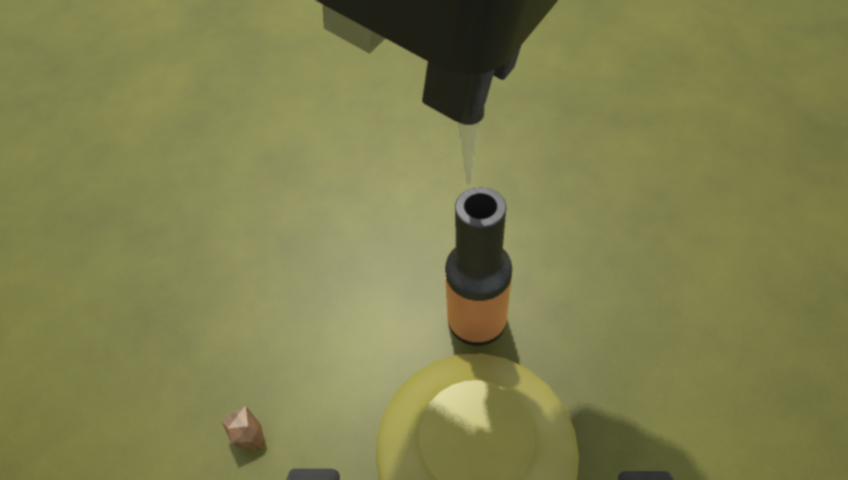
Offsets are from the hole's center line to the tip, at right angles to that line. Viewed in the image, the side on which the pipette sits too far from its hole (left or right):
Left
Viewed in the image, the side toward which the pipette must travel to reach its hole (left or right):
Right
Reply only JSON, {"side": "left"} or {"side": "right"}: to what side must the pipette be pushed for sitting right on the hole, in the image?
{"side": "right"}
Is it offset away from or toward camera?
Away
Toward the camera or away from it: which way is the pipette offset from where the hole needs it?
Away
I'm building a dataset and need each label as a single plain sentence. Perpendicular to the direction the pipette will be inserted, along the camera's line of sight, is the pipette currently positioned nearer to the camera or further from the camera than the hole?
It is positioned further from the camera.
